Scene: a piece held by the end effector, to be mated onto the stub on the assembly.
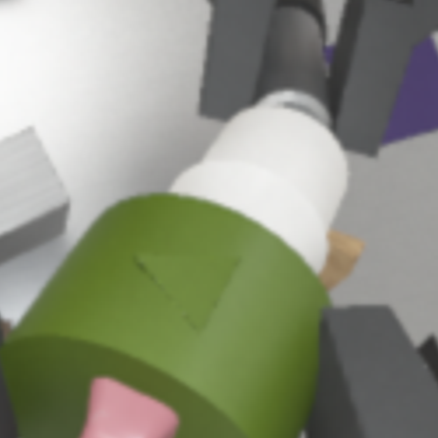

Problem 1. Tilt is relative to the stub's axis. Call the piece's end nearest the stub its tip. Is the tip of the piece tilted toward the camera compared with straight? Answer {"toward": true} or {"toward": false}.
{"toward": true}
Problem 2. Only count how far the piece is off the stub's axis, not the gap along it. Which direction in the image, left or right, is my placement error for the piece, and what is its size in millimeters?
Left, 1.3 mm
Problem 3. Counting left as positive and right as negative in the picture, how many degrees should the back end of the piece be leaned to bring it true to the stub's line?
-18°
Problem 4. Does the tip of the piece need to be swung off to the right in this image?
No.
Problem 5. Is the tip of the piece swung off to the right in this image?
Yes.
